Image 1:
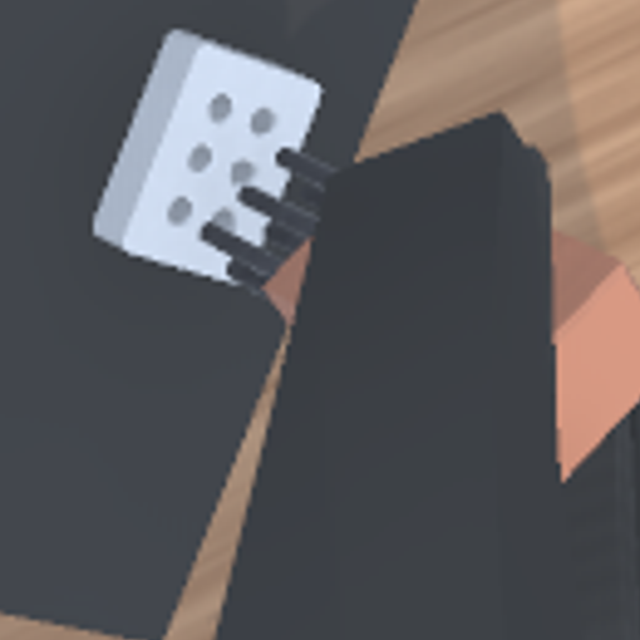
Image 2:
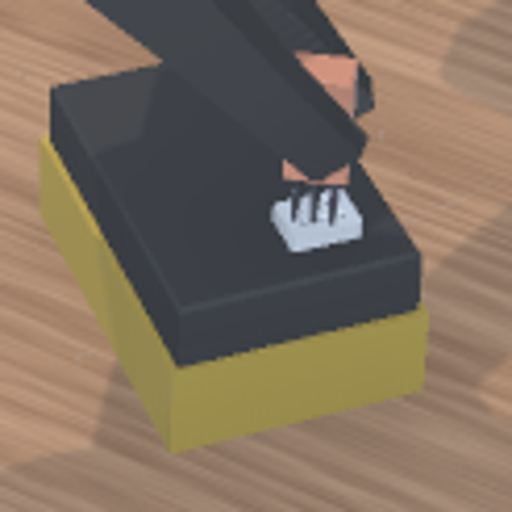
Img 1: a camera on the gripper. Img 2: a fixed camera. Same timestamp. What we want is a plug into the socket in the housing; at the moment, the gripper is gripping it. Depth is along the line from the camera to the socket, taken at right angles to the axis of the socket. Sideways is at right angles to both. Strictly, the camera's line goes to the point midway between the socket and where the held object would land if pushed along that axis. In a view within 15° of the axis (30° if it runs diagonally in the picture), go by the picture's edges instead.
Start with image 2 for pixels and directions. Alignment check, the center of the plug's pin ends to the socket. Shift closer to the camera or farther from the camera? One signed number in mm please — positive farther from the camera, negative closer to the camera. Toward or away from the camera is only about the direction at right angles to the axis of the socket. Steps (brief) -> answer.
Image 2: tip at (314, 215), socket at (317, 212)
Image 1: tip at (259, 212), socket at (223, 166)
Let g be the gap along the axis, d the offset away from image 2's camera, and s the offset to the right in image 2
s ≈ -0.5 mm
In image 2 it looks -0.4 mm out along the axis: 0.78 g + 0.63 d = -0.4
In image 1 it looks 2.5 mm out along the axis: 0.62 g - 0.75 d + 0.24 s = 2.5
Solving: g = 1.4 mm, d = -2.3 mm
So: 2.3

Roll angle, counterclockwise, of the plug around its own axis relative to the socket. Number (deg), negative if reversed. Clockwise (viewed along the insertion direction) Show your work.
Across its tip, its midline runs from (293, 212) to (335, 217)
Matched to the socket, that would run from (294, 219) to (333, 210)
So it's rolled about 30° clockwise
So: -30
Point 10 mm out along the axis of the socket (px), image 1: (348, 229)
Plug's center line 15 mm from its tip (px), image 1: (452, 312)
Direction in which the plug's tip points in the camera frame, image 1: [-0.64, -0.29, 0.71]
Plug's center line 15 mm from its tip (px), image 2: (319, 126)
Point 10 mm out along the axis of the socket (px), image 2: (321, 153)
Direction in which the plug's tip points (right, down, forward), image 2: [-0.06, 0.85, 0.53]
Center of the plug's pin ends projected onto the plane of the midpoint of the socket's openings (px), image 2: (313, 223)
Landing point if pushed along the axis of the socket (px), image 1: (242, 204)
